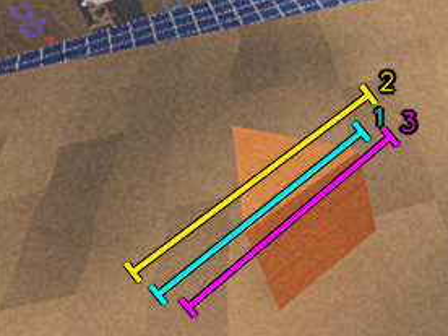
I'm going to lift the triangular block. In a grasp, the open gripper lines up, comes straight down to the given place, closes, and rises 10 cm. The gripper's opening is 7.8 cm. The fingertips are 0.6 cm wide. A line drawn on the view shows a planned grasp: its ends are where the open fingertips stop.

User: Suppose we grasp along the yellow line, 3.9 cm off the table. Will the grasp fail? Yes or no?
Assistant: Yes
